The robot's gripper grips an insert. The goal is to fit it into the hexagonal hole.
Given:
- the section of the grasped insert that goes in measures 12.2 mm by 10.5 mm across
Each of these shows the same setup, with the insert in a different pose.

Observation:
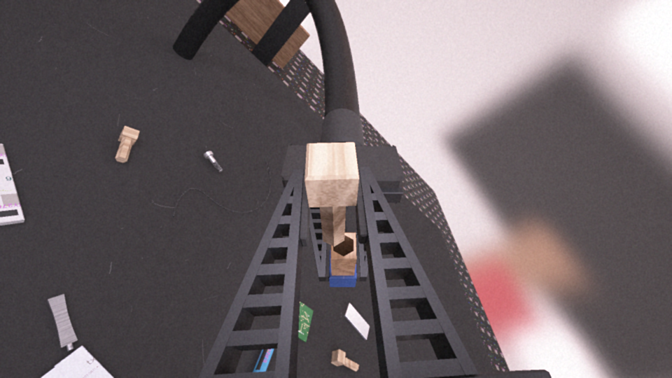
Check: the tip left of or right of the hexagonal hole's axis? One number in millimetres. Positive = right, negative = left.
-5
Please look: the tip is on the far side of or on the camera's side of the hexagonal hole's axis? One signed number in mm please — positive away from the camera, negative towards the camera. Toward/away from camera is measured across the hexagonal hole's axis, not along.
+1
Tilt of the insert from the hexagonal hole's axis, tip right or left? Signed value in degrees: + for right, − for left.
0
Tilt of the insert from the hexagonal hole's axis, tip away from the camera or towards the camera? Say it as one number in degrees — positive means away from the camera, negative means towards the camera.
-1
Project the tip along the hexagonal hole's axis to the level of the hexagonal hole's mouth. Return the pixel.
(333, 243)
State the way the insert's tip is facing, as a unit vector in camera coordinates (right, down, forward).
[-0.02, 0.64, 0.77]

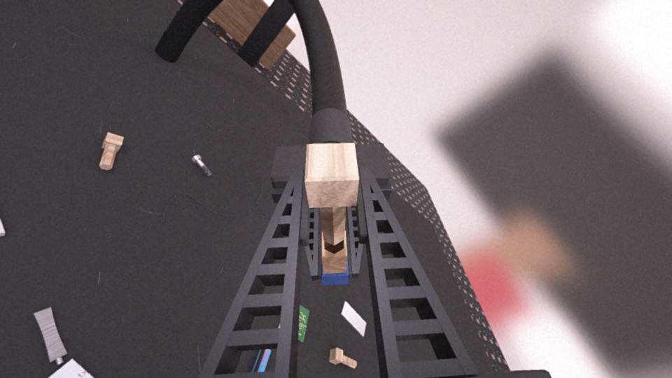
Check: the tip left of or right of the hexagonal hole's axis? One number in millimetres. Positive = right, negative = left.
0
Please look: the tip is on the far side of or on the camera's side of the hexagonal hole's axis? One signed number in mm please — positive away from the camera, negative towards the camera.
0
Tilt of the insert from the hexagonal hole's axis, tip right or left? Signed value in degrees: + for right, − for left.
0
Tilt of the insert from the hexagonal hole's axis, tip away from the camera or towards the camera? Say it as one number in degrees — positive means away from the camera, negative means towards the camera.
0
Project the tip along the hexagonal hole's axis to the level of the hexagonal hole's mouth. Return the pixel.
(334, 243)
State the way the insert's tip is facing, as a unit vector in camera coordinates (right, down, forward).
[-0.02, 0.62, 0.78]

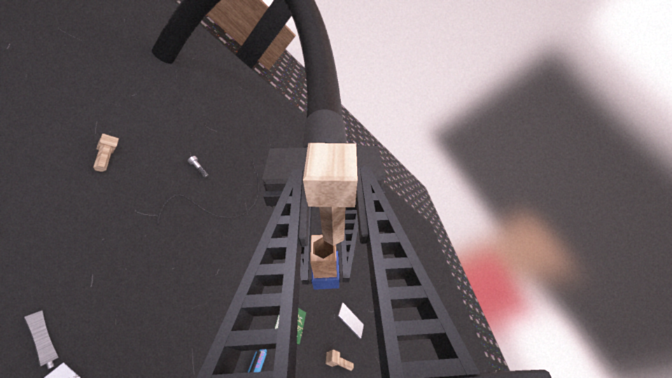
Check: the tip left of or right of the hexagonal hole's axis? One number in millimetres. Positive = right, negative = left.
+6
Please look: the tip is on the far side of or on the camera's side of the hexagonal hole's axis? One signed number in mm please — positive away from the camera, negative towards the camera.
+2
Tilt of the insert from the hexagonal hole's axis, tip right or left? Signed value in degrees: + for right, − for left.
0
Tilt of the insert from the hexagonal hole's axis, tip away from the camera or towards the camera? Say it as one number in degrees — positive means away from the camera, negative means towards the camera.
0
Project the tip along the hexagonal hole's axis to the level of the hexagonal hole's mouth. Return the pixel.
(334, 243)
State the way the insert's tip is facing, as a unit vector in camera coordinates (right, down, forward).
[-0.02, 0.63, 0.78]
